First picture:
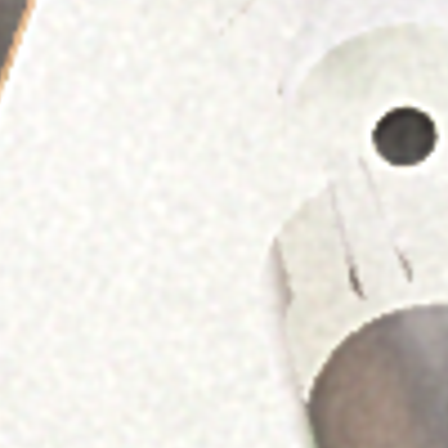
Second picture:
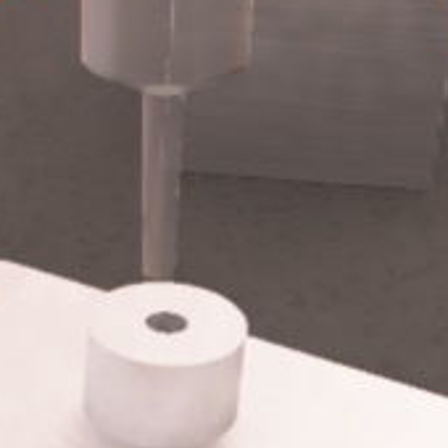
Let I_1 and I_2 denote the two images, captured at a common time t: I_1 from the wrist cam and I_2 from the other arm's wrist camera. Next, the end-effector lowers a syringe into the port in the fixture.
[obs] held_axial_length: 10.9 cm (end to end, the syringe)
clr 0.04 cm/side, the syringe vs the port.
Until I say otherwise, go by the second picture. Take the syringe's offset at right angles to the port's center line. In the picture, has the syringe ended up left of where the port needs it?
Yes
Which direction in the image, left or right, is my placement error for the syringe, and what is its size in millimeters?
Left, 1.2 mm
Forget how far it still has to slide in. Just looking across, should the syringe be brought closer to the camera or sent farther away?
farther away
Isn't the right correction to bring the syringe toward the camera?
No
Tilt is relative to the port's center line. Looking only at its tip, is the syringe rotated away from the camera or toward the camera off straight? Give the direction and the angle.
Toward the camera, 4°
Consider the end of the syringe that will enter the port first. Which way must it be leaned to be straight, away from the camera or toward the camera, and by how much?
Away from the camera, 4°
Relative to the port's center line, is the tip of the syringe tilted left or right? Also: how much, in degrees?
2° right
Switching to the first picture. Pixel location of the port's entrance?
(405, 137)
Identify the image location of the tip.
(344, 171)
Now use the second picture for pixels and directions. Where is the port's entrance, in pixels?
(166, 322)
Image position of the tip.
(158, 272)
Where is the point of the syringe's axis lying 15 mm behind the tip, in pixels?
(163, 131)
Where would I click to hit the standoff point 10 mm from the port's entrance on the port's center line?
(173, 238)
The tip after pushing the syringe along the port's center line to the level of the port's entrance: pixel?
(153, 344)
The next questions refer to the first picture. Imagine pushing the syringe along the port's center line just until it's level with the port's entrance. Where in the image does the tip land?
(339, 125)
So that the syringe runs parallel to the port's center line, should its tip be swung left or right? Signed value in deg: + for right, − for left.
4
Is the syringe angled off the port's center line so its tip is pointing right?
No
